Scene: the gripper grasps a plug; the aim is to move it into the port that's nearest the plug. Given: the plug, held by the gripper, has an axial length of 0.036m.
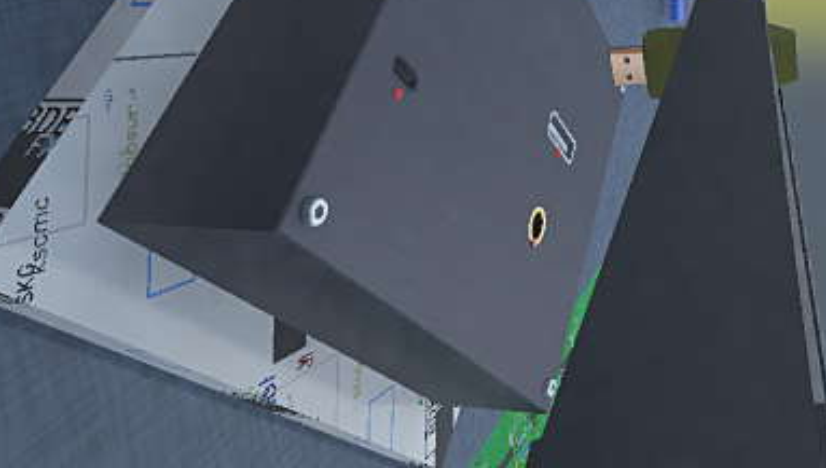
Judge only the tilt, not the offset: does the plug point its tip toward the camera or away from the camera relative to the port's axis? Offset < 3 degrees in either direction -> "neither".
Toward

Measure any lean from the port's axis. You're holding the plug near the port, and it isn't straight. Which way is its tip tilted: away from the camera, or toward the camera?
toward

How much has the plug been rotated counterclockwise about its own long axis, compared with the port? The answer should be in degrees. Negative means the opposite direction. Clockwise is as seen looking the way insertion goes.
-27

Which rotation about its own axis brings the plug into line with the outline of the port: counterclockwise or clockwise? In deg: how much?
Counterclockwise, 27 degrees

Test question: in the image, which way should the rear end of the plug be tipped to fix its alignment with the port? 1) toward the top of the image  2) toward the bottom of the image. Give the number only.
2

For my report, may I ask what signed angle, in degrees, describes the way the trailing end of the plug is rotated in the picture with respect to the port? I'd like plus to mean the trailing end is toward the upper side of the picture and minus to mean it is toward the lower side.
+4°

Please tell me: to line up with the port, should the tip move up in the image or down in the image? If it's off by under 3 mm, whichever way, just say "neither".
neither

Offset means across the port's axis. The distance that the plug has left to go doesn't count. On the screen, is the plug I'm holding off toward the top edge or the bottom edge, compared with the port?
top

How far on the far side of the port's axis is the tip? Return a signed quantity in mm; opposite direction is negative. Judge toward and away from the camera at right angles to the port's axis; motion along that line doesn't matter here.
8.8

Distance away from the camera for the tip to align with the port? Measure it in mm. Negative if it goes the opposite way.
-8.8

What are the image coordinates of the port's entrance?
(405, 73)

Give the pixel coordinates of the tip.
(612, 66)

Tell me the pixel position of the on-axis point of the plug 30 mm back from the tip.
(766, 57)

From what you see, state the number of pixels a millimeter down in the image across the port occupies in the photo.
5.3

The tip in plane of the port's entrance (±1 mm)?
No

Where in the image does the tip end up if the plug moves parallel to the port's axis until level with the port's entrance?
(431, 63)

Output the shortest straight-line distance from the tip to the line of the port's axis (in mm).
9.0 mm

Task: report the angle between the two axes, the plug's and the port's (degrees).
9 degrees
